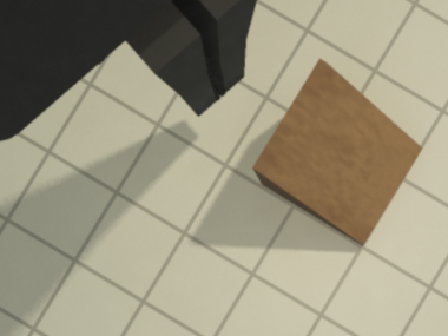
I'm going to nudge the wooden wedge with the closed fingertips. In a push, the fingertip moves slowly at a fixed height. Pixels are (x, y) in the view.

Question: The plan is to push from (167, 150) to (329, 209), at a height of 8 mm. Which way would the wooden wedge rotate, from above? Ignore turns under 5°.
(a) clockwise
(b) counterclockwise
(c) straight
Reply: b
